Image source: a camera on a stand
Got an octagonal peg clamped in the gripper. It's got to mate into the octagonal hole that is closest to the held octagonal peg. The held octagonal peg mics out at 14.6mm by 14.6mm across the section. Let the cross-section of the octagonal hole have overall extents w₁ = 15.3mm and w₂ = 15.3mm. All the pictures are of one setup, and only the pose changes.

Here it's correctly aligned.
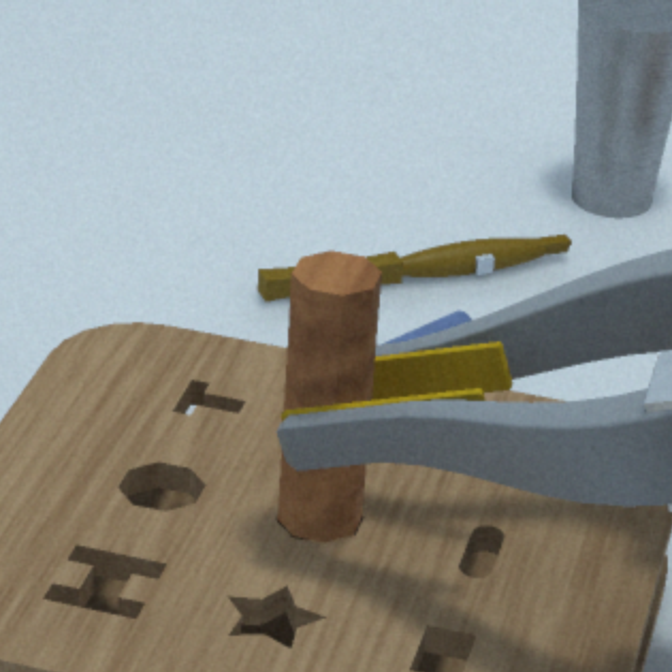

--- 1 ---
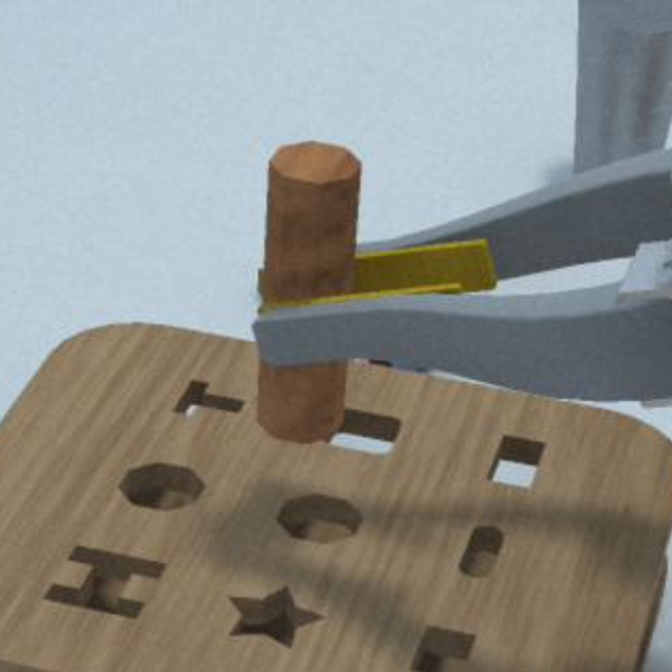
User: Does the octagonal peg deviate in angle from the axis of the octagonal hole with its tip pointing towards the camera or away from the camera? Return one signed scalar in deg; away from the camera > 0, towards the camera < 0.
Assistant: 0

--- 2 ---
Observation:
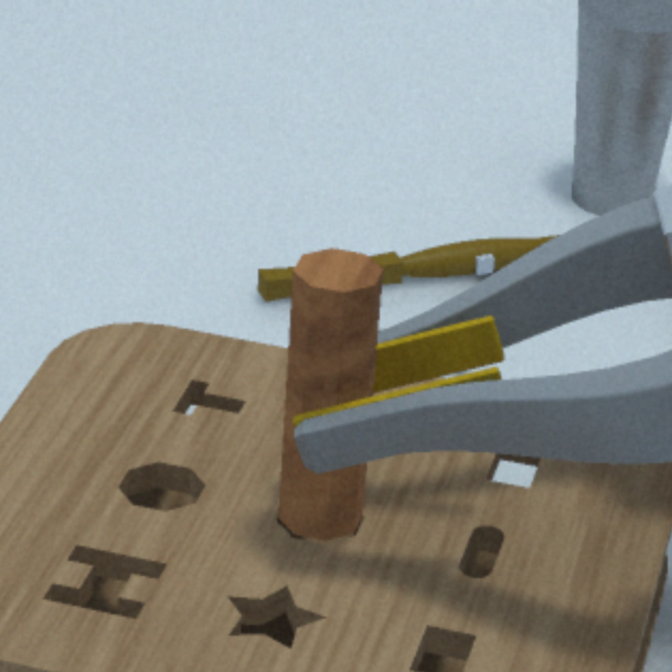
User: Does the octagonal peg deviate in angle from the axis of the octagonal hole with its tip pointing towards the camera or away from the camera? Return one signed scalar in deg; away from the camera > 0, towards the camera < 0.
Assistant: -1

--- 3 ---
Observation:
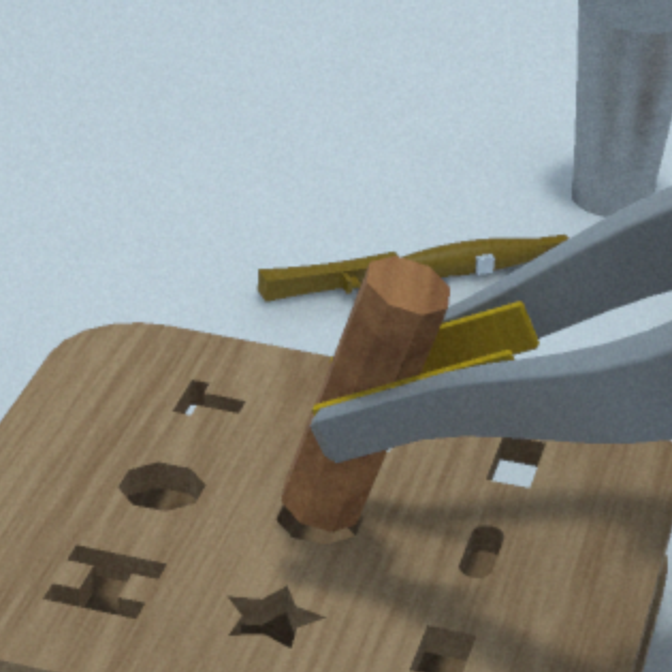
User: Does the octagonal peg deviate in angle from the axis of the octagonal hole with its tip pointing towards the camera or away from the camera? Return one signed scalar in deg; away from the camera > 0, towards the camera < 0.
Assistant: 6

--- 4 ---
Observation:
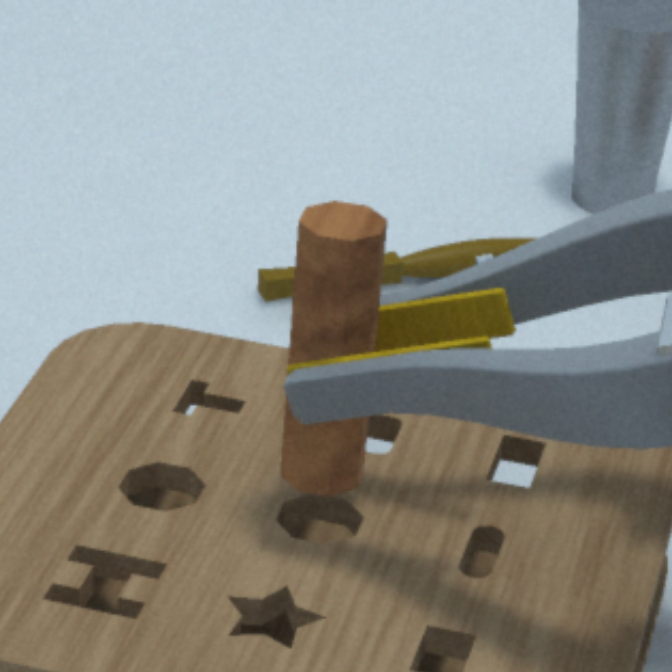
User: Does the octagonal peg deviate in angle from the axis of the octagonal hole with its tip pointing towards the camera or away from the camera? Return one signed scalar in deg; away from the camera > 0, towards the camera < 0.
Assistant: -2
